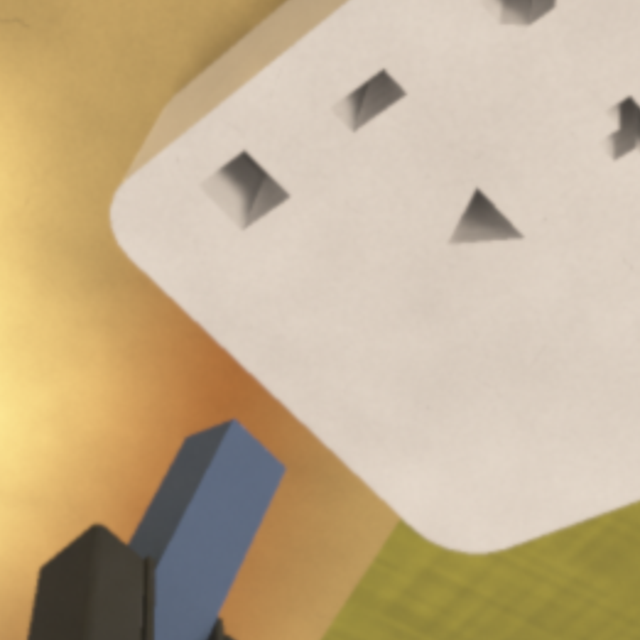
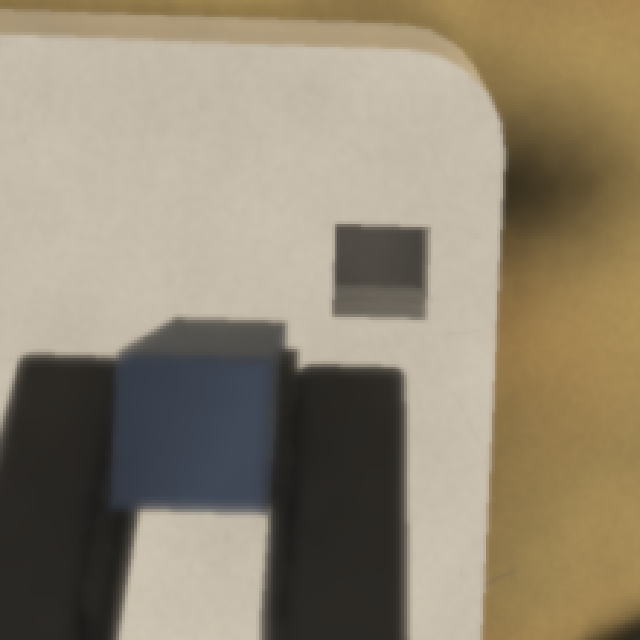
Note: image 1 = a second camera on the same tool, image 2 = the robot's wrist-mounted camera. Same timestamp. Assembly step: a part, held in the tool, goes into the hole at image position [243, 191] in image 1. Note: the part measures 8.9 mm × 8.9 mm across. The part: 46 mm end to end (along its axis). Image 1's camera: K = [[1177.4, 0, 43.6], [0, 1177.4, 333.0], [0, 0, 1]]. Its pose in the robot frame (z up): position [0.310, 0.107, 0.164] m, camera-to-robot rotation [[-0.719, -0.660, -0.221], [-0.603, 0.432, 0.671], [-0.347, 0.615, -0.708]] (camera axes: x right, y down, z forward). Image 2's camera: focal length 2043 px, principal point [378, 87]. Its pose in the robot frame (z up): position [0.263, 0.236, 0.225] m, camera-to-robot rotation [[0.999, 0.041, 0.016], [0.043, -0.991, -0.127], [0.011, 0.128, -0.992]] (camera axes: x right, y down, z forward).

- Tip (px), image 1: [236, 450]
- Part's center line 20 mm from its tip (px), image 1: [167, 586]
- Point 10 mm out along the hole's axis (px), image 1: [226, 230]
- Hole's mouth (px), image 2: [380, 271]
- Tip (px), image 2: [228, 375]
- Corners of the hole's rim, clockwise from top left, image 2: [335, 223], [430, 227], [425, 319], [331, 316]
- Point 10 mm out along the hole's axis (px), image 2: [382, 294]
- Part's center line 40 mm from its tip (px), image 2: [198, 423]
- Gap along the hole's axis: 41 mm
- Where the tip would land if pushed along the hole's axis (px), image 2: [254, 265]
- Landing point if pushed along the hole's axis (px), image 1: [303, 252]
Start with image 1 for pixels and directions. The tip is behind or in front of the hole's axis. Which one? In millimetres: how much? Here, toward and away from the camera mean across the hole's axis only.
Behind, 7 mm
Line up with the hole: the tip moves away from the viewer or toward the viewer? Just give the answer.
Toward
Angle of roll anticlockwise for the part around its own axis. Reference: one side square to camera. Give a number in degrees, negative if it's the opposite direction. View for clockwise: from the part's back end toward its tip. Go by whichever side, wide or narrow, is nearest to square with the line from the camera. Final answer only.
-28
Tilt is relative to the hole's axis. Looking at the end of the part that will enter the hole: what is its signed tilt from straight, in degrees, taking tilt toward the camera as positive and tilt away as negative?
10°
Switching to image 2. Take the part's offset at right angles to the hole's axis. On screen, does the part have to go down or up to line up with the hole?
Down
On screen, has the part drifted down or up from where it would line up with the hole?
Up
